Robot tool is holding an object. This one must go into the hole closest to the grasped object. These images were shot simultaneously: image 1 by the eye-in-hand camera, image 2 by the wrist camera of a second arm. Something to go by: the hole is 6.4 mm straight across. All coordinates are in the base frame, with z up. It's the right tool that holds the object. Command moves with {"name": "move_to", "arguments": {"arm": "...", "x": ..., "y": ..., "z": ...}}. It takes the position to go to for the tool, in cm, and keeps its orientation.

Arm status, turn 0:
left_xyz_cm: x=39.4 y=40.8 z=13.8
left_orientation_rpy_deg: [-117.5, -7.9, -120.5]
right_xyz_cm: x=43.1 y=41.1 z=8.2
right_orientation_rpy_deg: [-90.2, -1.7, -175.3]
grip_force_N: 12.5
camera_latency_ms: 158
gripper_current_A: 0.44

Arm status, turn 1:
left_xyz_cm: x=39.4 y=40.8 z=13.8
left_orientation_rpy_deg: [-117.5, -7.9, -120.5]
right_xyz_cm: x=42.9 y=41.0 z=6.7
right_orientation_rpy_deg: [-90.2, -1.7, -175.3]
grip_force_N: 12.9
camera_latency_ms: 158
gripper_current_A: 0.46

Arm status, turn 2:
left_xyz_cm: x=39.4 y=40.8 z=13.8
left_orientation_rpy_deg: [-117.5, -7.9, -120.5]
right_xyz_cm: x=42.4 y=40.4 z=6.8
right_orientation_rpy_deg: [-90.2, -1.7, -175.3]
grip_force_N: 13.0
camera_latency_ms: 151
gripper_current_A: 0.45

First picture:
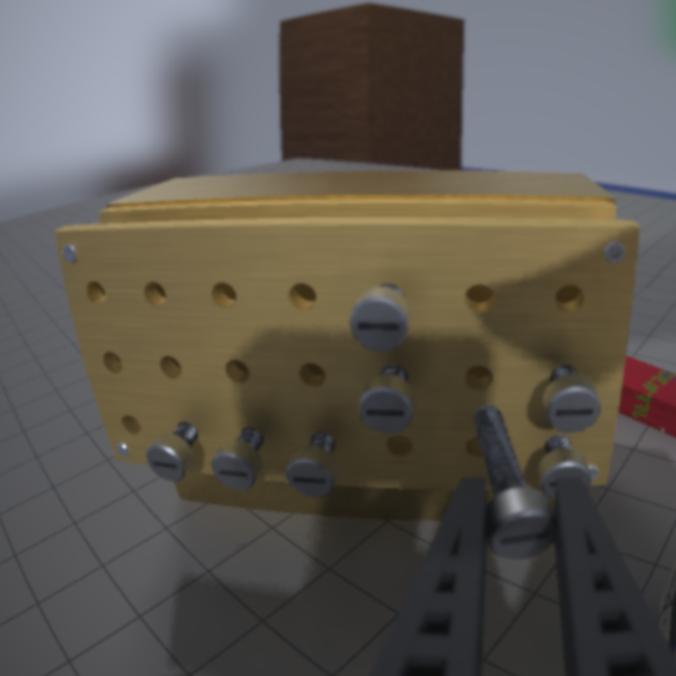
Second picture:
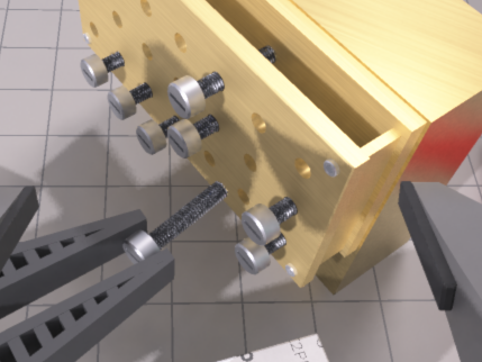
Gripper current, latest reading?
0.45 A
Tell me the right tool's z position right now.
6.8 cm
